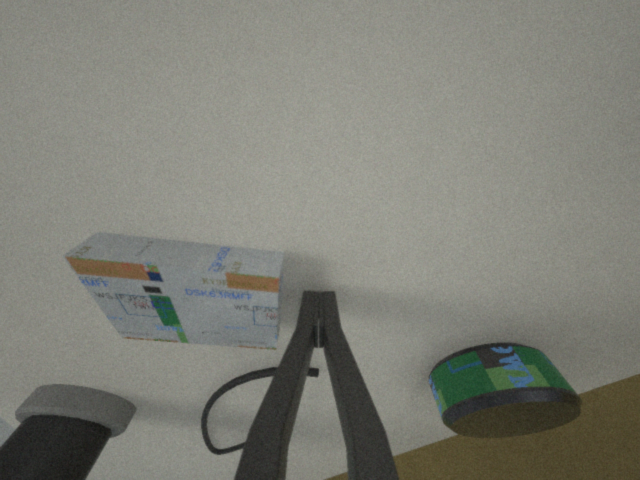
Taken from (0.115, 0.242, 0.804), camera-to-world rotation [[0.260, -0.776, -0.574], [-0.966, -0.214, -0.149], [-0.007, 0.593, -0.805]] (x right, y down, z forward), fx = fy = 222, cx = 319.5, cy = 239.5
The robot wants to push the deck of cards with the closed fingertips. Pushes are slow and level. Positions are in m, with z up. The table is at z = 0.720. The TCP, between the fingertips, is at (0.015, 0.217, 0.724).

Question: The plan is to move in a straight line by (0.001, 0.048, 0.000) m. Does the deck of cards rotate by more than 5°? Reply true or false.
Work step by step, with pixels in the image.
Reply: The push goes from (319, 303) to (231, 286).
In the image, it goes mostly left.
The center of mass is at (197, 298). Projected to the push's height, it's at (201, 291).
The push's line passes above the center of mass.
Pushing left, above the center of mass, turns it counterclockwise.
Answer: true
